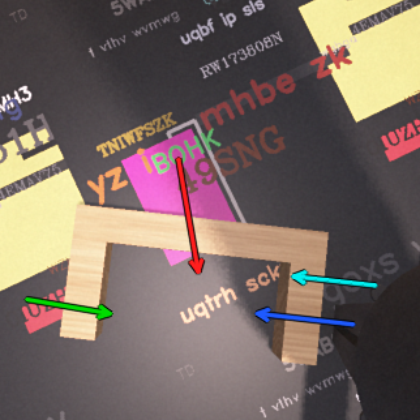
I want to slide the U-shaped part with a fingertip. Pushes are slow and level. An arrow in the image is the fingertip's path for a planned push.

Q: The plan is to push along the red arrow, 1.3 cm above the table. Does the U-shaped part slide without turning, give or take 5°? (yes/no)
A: yes
